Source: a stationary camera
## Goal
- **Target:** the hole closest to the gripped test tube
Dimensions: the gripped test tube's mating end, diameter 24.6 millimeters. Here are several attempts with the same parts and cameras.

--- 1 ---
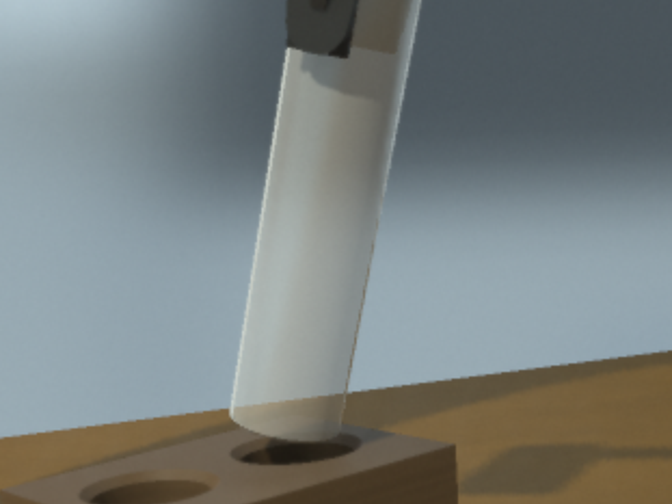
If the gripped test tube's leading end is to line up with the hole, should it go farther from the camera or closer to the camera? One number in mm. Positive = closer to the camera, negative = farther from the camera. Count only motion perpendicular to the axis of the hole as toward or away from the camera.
-3.1

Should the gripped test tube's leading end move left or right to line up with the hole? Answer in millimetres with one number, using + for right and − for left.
2.3

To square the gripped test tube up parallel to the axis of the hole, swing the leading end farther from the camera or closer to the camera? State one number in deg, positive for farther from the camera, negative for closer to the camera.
-6.0

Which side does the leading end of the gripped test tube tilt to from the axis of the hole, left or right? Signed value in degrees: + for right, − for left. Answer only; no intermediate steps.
-14.2

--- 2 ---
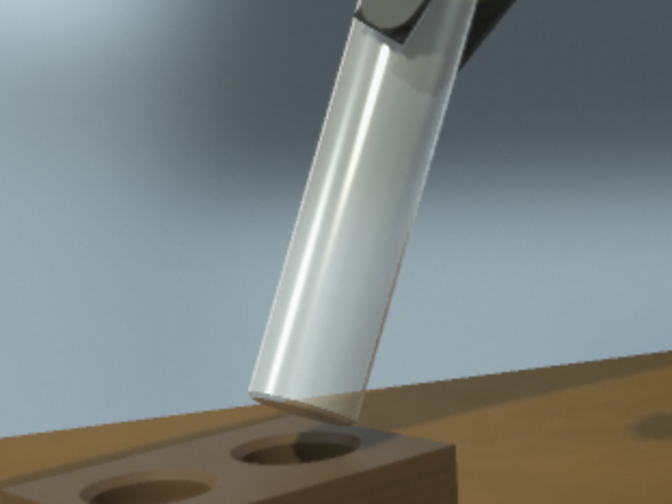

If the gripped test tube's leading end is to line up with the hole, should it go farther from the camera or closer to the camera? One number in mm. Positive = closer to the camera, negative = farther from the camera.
-6.0

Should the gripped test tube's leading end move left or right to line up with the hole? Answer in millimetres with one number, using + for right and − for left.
-1.7

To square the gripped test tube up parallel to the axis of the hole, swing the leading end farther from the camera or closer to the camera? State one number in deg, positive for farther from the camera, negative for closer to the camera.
17.6

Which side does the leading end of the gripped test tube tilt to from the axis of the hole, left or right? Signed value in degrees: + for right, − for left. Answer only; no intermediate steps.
-20.7

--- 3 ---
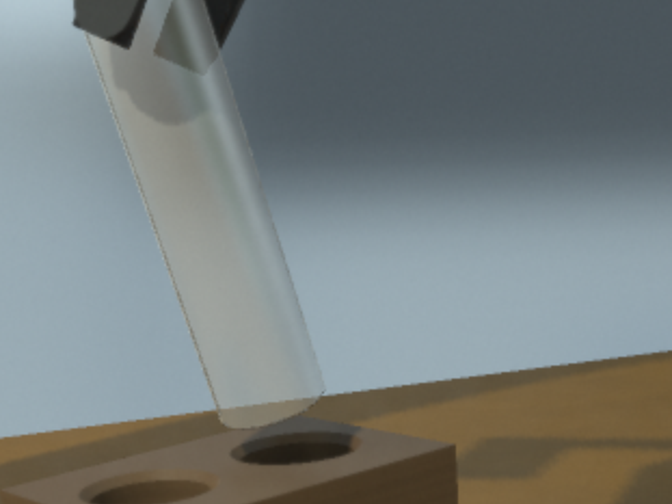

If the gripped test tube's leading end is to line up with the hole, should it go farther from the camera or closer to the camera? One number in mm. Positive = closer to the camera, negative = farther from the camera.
1.6

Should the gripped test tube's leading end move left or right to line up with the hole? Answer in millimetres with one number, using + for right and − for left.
4.2

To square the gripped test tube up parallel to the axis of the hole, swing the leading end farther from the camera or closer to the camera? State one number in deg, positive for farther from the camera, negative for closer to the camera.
-8.7

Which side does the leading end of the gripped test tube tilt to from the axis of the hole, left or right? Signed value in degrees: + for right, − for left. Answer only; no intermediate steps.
12.6
